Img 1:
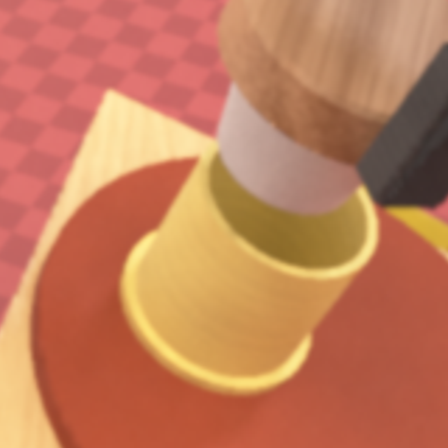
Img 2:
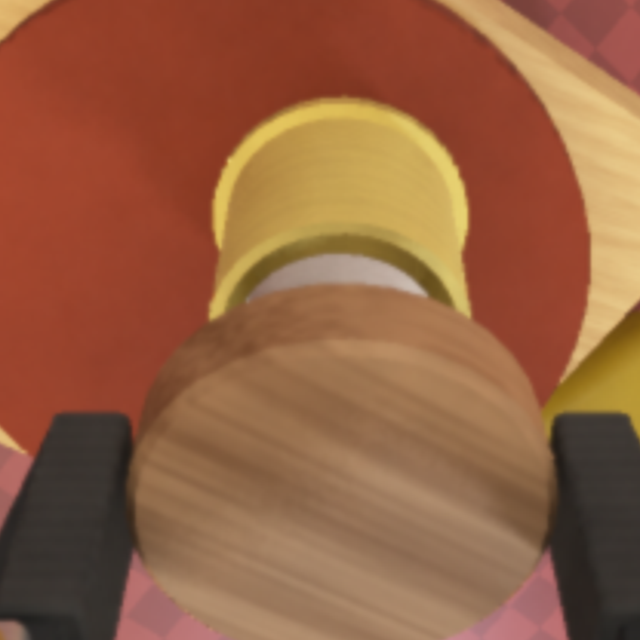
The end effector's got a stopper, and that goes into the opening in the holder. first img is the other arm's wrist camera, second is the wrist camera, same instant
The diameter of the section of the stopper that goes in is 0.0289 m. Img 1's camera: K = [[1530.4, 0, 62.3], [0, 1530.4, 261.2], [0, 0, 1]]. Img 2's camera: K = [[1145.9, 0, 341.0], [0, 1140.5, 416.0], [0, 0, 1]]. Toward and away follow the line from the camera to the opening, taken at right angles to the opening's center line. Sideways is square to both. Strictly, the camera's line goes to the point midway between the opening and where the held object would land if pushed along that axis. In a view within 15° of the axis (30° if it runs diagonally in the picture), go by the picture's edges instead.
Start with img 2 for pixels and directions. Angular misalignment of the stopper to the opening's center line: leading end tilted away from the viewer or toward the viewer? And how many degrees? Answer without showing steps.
0 deg
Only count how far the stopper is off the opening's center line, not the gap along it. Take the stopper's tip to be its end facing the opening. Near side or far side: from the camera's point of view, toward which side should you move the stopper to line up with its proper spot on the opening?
Far side
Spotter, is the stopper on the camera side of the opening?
Yes
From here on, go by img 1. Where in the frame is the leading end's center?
(285,157)
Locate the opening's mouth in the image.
(289,200)
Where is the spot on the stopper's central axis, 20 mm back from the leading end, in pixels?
(339,71)
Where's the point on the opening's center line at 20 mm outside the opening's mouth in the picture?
(343,121)
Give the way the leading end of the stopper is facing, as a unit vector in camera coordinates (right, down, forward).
[-0.31, 0.61, 0.72]
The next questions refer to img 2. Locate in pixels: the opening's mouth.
(340,338)
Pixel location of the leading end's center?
(338,345)
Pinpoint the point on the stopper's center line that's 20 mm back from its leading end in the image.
(340,456)
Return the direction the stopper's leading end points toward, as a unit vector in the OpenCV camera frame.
[-0.02, -0.61, 0.79]
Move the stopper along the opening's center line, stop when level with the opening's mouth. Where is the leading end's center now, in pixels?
(338,294)
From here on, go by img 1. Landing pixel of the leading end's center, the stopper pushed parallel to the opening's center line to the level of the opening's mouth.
(256,200)
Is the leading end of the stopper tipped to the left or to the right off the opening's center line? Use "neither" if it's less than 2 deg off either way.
neither
